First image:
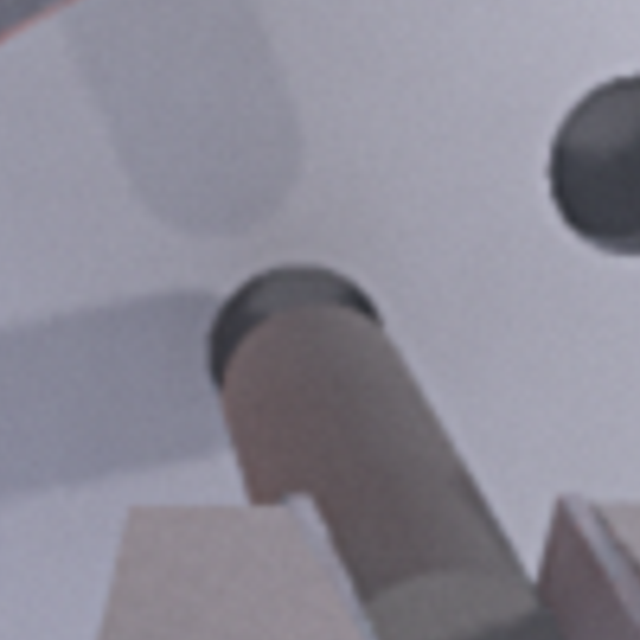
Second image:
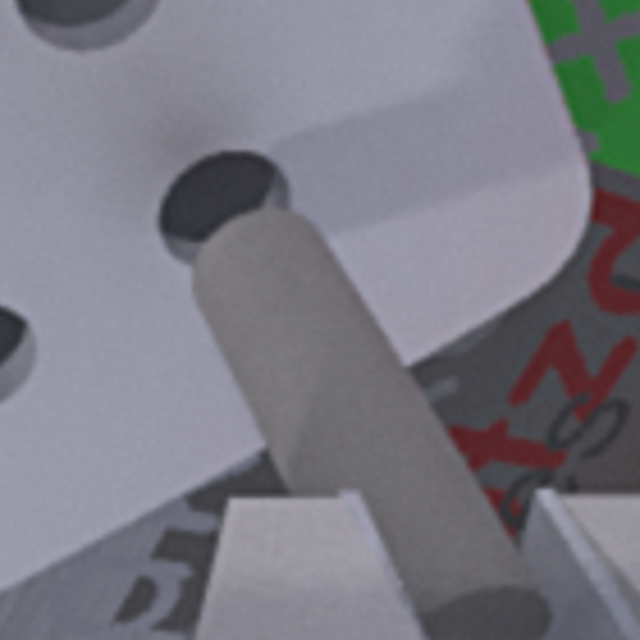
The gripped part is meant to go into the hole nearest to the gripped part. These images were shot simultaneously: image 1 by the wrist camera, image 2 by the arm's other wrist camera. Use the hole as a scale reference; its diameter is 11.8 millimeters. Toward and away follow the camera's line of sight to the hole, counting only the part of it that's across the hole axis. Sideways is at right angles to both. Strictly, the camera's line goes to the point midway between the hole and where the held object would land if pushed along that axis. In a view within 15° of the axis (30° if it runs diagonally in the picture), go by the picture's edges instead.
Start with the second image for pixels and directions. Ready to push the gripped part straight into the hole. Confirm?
Yes. It's lined up and straight, so slide it straight in.
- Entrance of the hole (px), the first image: (297, 353)
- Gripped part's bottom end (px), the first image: (315, 395)
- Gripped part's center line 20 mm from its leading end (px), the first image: (367, 515)
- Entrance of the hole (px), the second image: (225, 211)
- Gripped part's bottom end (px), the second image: (259, 270)
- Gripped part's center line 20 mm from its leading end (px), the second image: (349, 430)
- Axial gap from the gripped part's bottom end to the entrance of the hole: 8.8 mm
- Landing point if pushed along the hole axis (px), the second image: (225, 212)
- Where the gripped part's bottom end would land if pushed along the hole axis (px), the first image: (296, 352)
